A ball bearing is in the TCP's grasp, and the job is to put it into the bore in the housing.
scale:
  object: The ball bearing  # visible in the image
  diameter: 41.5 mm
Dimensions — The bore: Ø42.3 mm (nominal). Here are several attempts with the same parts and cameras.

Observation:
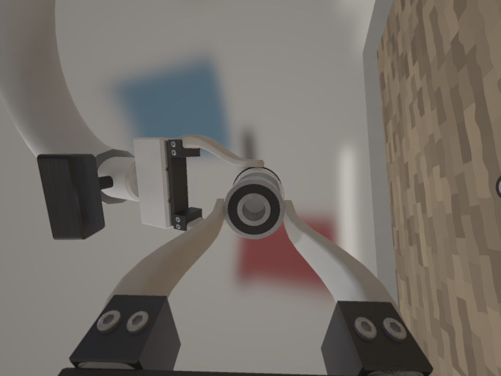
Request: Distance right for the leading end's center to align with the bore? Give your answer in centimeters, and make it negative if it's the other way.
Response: +0.2
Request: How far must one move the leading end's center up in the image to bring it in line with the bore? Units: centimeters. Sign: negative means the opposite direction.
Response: +0.1
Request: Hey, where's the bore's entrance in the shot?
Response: (257, 197)
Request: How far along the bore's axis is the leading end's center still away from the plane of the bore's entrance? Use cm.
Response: Unclear from nearly end-on: about 0.1 to 1.8 cm. A side view would help.

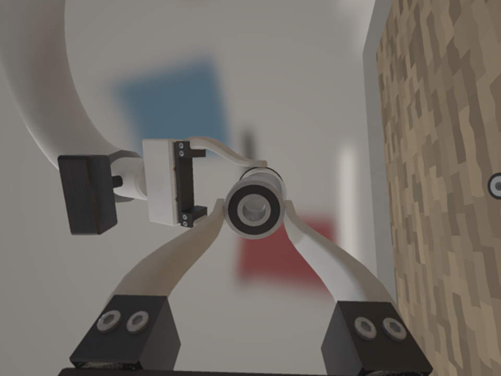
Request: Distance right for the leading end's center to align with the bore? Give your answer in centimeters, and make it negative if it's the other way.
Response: +0.6
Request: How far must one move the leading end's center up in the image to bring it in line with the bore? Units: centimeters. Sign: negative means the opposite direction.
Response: 0.0
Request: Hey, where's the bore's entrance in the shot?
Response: (261, 195)
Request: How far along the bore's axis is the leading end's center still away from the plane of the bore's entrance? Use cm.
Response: Unclear from nearly end-on: about 1 to 2.8 cm. A side view would help.

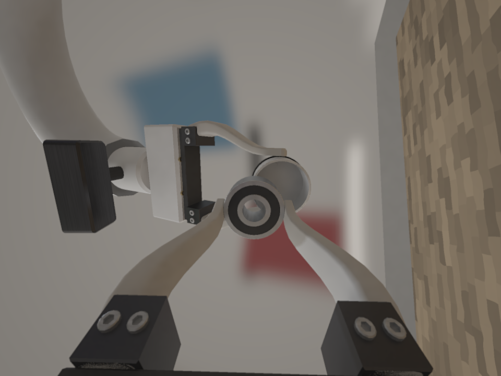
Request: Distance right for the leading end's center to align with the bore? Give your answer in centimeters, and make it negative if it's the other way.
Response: +2.2
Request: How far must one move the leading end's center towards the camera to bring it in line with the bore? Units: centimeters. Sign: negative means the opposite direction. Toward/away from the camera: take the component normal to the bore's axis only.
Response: +0.8
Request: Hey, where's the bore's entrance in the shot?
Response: (280, 189)
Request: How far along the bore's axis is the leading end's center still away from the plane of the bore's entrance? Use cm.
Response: Unclear from nearly end-on: about 0 to 0.5 cm. A side view would help.

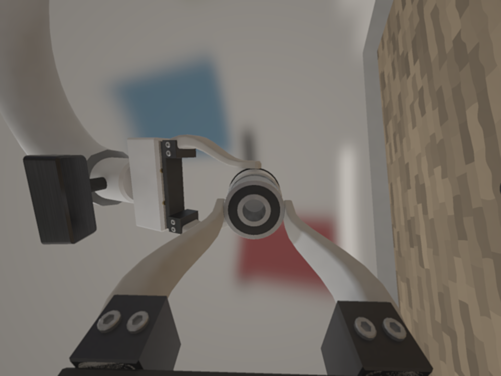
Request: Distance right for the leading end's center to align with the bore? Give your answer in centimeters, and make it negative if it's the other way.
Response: 0.0
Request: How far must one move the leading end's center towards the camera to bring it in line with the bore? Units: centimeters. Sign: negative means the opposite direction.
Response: 0.0
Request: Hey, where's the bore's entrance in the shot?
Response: (254, 199)
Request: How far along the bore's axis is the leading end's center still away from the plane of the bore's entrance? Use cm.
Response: Unclear at this size: about 0 to 1.2 cm. A closer look would help.

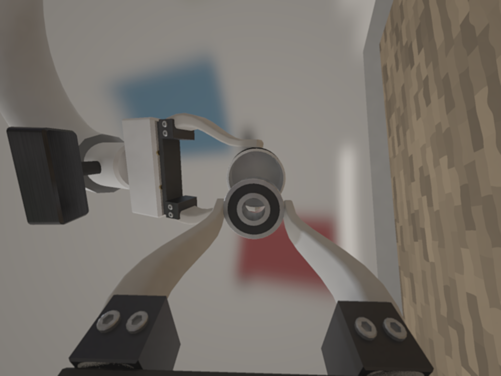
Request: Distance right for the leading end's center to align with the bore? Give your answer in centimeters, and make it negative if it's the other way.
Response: 0.0
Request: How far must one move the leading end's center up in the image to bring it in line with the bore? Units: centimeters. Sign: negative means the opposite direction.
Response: +1.9
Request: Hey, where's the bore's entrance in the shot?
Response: (255, 179)
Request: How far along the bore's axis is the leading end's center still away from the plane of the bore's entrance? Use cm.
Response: Unclear from nearly end-on: about 0 to 0.6 cm. A side view would help.

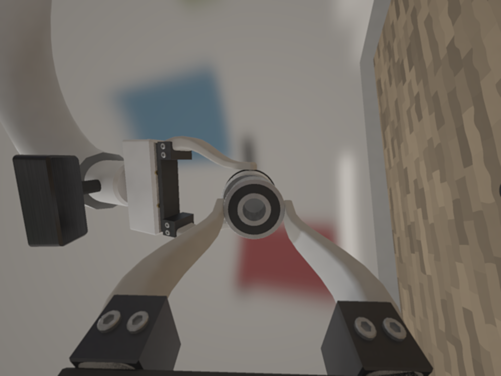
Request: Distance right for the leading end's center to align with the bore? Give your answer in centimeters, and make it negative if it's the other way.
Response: -0.4
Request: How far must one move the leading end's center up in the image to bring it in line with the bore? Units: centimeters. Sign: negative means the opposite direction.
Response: 0.0
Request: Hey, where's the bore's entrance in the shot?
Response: (249, 201)
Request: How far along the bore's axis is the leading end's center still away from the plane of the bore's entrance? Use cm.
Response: Unclear from nearly end-on: about 0 to 0.8 cm. A side view would help.

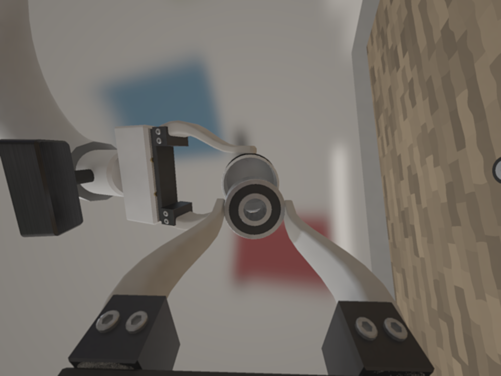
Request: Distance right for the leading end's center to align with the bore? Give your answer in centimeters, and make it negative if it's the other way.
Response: -0.2
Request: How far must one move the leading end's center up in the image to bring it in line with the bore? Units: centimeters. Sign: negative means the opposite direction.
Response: +1.4
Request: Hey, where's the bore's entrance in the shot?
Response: (250, 184)
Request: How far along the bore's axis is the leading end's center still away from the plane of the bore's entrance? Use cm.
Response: Unclear from nearly end-on: about 0 to 0.8 cm. A side view would help.
